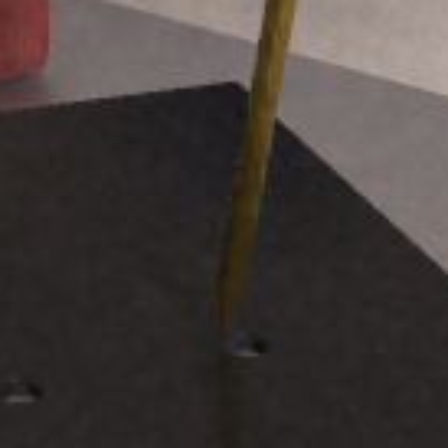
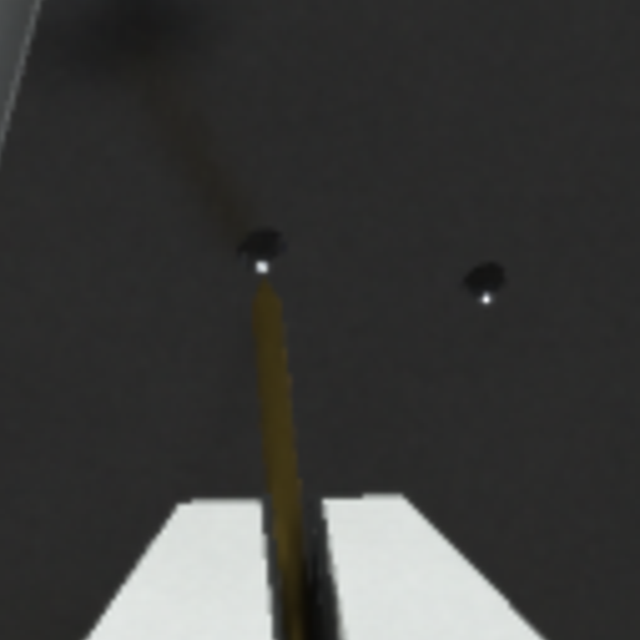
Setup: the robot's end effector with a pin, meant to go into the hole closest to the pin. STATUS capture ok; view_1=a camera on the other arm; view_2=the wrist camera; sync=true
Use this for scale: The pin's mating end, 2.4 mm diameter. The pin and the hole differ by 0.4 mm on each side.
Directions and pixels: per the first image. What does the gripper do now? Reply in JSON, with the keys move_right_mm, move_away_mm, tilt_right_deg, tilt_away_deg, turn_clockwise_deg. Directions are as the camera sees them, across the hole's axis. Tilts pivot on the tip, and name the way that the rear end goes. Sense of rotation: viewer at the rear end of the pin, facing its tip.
{"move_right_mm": 2.0, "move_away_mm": -1.9, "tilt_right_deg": -7, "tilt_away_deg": -4, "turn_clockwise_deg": 0}
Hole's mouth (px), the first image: (246, 343)
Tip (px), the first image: (223, 329)
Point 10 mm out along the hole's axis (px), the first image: (251, 235)
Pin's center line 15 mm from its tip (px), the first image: (252, 162)
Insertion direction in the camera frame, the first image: [-0.05, 0.90, 0.42]
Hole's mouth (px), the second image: (261, 250)
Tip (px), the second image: (264, 280)
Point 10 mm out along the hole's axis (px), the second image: (287, 328)
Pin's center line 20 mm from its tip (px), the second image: (278, 442)
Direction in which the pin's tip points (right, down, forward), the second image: [-0.03, -0.65, 0.76]
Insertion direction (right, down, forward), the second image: [-0.17, -0.66, 0.73]
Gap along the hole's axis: 0 mm
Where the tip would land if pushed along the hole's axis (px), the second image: (263, 278)
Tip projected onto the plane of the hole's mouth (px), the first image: (222, 330)
